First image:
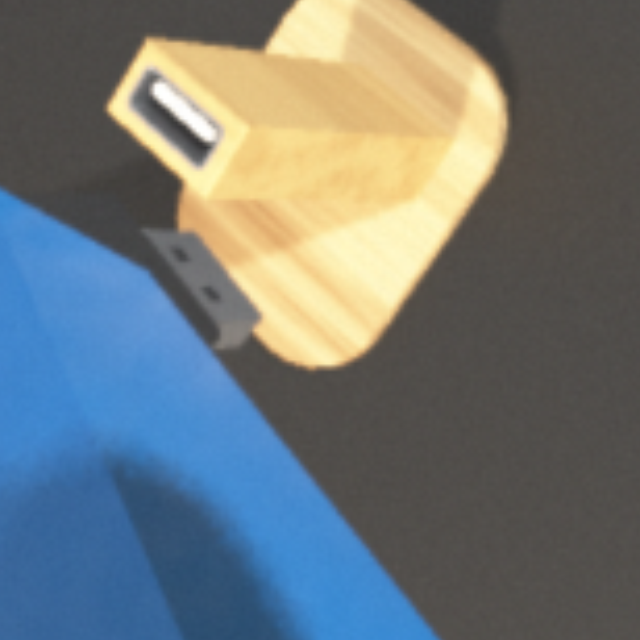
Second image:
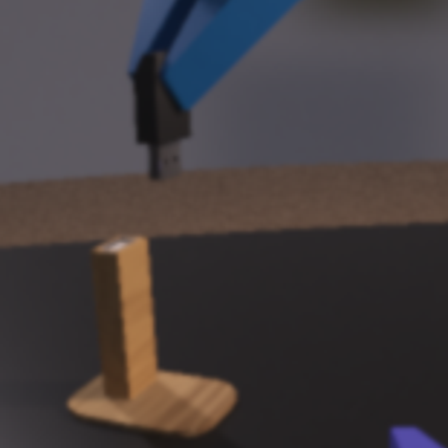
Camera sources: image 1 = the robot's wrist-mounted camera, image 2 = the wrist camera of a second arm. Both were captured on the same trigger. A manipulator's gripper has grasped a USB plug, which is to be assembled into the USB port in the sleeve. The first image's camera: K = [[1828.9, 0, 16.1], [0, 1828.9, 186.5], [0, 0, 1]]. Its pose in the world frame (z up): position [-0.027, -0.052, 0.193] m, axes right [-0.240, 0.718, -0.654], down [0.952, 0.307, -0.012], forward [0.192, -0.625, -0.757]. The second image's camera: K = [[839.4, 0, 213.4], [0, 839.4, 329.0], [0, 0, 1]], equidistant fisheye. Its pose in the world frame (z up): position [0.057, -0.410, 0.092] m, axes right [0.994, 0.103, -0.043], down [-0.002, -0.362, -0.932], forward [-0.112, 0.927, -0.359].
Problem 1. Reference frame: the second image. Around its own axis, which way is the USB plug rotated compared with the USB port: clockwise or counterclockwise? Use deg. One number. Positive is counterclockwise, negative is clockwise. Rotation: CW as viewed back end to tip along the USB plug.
-8

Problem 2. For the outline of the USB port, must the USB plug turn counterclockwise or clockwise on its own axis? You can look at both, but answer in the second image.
Counterclockwise

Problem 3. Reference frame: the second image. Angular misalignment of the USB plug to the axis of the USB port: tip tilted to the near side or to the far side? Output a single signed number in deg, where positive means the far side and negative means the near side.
1

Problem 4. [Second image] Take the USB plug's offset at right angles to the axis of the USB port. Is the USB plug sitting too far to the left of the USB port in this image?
No

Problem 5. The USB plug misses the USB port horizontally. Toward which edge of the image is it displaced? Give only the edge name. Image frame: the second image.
right

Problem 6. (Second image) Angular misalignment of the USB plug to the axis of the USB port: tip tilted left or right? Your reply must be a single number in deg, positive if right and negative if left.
-1

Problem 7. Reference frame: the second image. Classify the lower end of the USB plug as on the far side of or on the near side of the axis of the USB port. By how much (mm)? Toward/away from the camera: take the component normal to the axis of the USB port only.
19 mm to the far side
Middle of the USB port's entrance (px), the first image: (174, 117)
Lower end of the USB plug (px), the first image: (217, 287)
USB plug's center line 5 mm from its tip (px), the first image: (186, 289)
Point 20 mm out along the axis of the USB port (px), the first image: (61, 109)
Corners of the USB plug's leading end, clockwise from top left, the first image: (194, 228), (266, 316), (239, 347), (169, 259)
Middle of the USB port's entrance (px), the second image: (119, 243)
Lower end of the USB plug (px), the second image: (165, 177)
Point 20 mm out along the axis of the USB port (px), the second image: (114, 179)
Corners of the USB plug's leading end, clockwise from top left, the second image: (148, 180), (170, 173), (182, 174), (160, 181)
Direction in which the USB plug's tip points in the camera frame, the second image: [0.02, 0.93, 0.38]
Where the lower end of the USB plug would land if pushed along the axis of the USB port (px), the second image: (168, 225)
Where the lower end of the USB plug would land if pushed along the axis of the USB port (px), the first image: (303, 282)

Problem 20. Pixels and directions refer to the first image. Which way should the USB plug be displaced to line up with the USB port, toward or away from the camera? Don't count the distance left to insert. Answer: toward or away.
away

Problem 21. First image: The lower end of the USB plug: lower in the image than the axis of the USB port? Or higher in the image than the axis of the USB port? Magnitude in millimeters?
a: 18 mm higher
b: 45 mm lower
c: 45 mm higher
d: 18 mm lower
d

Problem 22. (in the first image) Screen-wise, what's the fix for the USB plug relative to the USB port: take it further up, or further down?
Take it further up on the screen.
